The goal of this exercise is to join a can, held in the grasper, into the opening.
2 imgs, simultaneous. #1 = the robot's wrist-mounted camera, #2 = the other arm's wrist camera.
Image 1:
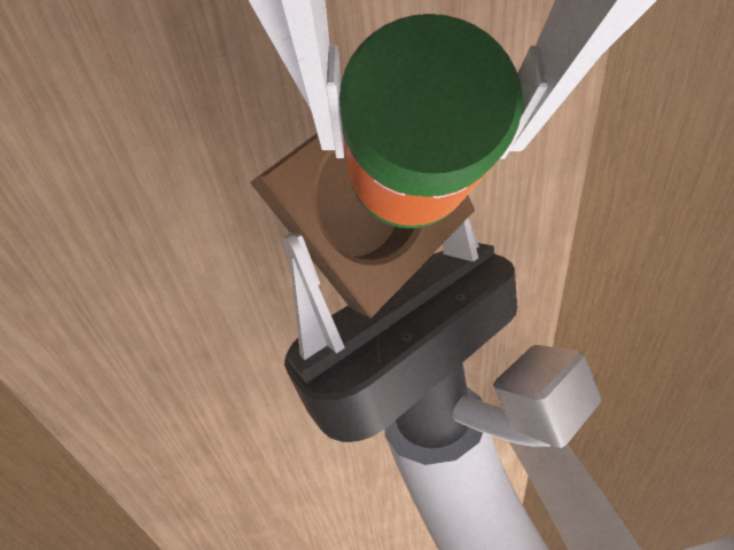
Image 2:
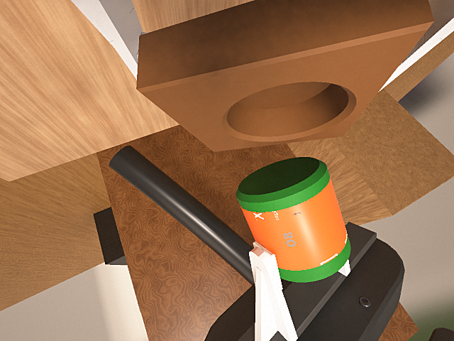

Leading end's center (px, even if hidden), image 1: (408, 171)
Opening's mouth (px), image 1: (375, 200)
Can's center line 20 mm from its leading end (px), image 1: (418, 140)
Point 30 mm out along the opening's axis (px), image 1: (427, 193)
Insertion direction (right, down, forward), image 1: [-0.49, -0.13, 0.86]
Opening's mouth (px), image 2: (283, 120)
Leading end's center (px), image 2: (276, 174)
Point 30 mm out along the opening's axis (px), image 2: (291, 196)
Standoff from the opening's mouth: 20.1 mm
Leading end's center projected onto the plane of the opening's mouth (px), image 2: (272, 128)
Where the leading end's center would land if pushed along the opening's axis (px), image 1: (376, 178)
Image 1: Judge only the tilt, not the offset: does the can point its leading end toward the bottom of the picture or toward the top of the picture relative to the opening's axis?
Down
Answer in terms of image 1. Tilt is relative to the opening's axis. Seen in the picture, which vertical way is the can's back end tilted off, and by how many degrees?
Up, 19°
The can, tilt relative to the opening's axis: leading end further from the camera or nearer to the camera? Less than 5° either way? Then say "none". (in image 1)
Further
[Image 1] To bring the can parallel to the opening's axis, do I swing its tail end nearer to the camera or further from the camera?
Further
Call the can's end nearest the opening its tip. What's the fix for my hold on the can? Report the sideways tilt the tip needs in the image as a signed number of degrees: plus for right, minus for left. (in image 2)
13°
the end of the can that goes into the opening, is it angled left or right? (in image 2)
left
